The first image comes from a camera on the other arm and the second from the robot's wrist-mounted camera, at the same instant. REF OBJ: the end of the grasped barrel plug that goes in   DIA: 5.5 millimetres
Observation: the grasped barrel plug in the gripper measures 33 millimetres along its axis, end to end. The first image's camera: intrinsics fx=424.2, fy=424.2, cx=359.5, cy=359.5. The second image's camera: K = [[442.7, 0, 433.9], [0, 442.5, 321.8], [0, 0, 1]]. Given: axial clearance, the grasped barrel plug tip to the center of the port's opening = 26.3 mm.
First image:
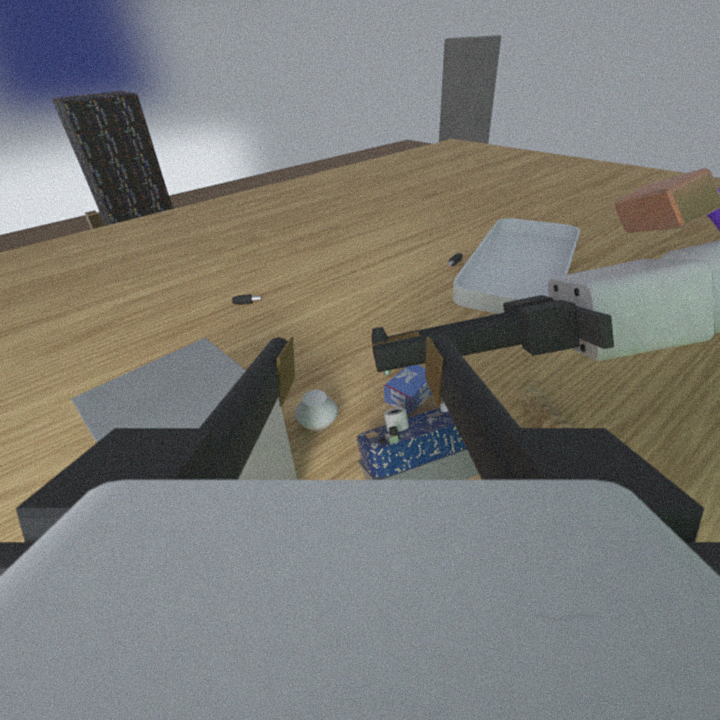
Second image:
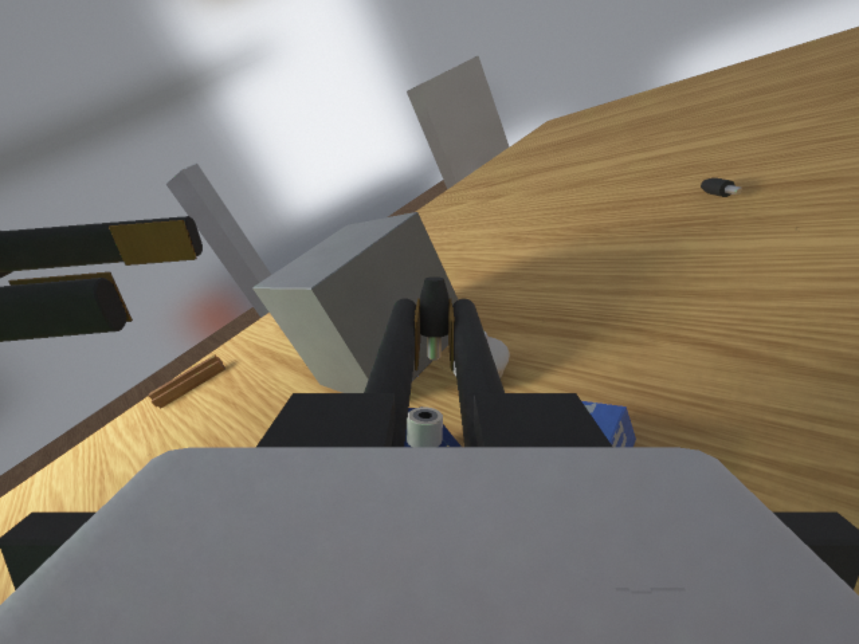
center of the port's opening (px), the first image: (394, 411)
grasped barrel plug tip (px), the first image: (387, 374)
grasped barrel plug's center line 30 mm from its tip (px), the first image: (378, 332)
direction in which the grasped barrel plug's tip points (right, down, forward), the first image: [0.22, 0.95, 0.21]
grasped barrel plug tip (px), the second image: (434, 358)
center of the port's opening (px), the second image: (425, 415)
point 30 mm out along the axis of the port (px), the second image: (427, 349)
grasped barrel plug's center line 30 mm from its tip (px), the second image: (434, 286)
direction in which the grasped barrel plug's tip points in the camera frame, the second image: [0.00, 0.96, 0.29]
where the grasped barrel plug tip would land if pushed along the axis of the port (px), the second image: (432, 415)
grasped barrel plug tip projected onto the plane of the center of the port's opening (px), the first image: (394, 410)

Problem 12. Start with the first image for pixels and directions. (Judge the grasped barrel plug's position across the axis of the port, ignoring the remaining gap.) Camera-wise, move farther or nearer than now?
Nearer

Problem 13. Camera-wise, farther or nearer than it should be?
Farther

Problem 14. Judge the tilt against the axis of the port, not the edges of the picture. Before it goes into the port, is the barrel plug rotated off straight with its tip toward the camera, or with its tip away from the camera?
It's rotated with its tip away from the camera.

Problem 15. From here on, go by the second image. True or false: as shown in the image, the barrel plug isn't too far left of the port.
True

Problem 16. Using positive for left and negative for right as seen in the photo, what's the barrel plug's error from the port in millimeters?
-2.9 mm

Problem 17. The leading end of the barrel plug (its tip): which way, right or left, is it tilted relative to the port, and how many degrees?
Right, 2°
